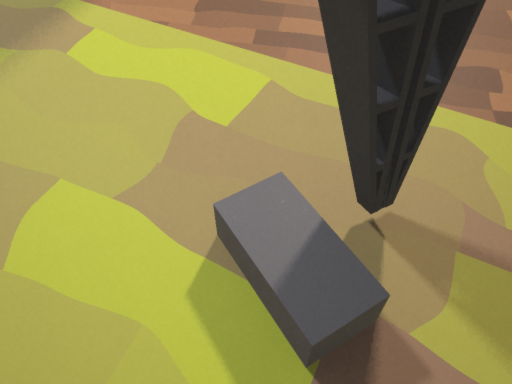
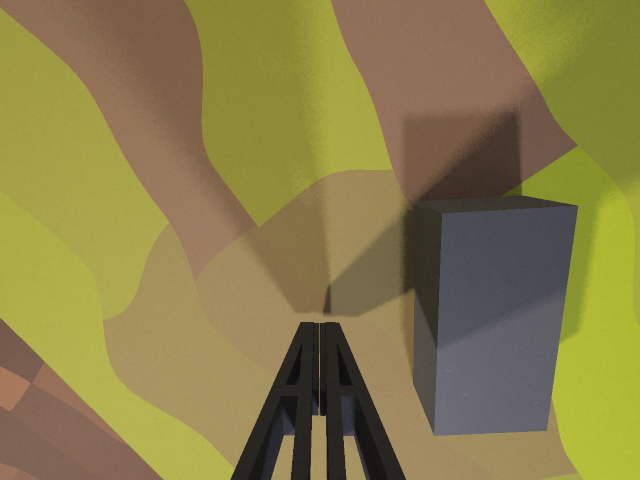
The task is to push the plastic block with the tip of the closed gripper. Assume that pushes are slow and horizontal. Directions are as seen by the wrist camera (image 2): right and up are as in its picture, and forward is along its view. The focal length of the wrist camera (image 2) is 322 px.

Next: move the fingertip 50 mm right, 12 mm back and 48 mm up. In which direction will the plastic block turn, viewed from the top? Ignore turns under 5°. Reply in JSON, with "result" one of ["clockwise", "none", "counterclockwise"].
{"result": "clockwise"}

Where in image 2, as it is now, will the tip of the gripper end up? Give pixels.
[503, 170]

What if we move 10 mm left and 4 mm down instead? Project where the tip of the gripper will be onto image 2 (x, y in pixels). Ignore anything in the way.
[288, 345]

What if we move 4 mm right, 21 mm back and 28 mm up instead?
[334, 246]

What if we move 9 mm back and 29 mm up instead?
[319, 238]

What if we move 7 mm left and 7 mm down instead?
[298, 356]
